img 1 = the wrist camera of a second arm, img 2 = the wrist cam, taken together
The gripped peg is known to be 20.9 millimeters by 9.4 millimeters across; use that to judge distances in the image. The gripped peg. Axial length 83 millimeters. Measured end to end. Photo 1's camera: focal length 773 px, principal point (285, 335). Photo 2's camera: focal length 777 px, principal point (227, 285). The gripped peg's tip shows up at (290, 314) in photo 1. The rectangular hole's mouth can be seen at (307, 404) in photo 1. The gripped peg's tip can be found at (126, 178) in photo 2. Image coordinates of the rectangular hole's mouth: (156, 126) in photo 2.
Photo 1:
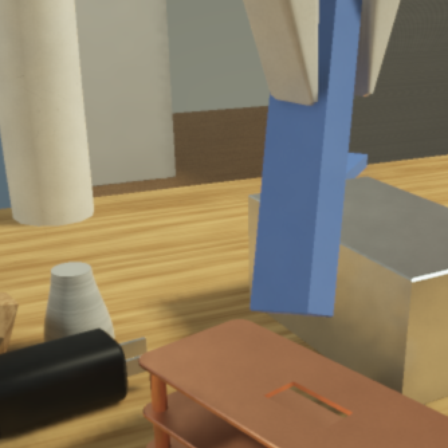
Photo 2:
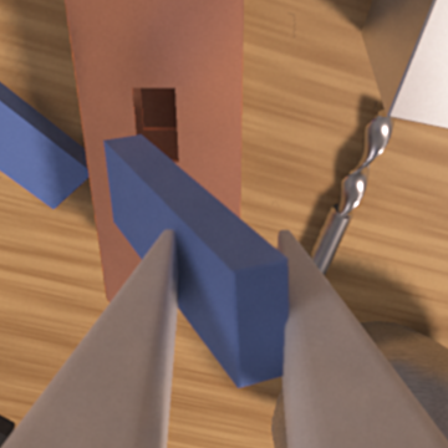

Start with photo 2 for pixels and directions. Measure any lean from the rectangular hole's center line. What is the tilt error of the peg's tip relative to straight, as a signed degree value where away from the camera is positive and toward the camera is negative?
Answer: +20°

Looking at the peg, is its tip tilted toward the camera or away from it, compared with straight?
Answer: away

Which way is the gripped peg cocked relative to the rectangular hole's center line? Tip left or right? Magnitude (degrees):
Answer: 18° left

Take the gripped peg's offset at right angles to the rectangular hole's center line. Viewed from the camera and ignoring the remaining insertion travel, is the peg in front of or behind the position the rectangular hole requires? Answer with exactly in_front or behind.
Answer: in_front

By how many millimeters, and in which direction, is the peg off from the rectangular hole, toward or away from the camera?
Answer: 0.7 mm toward the camera

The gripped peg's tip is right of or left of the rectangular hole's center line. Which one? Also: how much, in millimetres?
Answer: 5.5 mm left

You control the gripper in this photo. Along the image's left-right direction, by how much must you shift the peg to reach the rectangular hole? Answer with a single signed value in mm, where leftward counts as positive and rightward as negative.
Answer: -5.5 mm
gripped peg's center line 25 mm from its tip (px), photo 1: (299, 217)
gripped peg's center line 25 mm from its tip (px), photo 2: (155, 209)
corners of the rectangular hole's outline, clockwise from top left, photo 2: (131, 88), (175, 88), (179, 162), (138, 162)
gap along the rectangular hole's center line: 28.3 mm
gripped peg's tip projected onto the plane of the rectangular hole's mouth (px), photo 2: (136, 120)
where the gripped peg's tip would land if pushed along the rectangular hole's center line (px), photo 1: (289, 408)
